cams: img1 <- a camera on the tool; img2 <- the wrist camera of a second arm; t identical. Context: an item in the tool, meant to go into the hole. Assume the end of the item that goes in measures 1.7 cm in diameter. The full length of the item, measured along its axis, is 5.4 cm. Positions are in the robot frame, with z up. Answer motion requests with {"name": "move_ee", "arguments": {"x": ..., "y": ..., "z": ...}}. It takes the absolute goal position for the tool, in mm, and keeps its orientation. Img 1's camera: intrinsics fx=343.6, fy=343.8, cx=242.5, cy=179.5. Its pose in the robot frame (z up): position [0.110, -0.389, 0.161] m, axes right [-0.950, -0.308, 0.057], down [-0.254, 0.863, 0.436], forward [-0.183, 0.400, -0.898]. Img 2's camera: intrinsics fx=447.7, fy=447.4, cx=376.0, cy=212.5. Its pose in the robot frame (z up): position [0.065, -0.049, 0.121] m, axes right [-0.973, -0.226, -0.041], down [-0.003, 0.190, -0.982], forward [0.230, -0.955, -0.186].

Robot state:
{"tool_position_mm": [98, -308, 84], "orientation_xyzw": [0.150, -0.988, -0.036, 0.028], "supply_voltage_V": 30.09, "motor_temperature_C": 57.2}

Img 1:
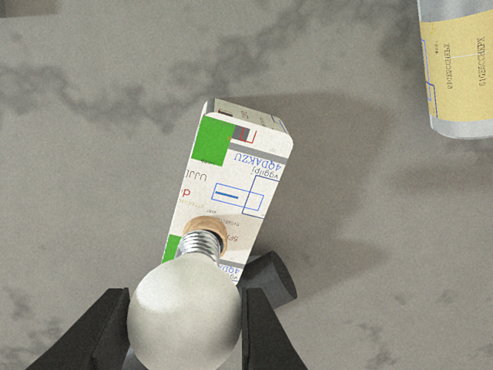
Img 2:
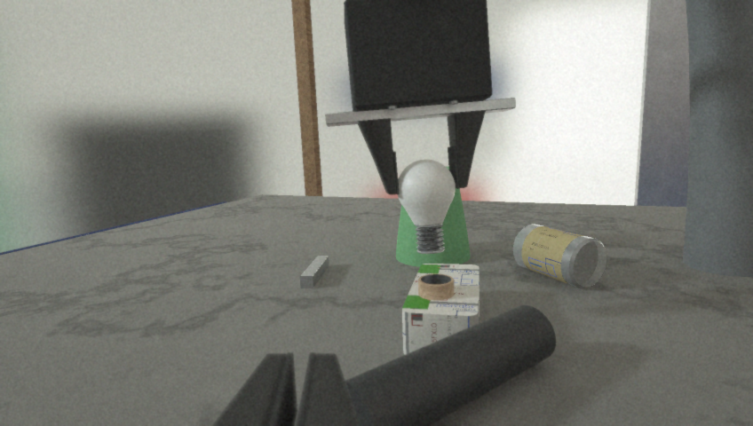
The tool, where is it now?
[98, -308, 84]
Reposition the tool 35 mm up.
{"name": "move_ee", "arguments": {"x": 98, "y": -308, "z": 119}}
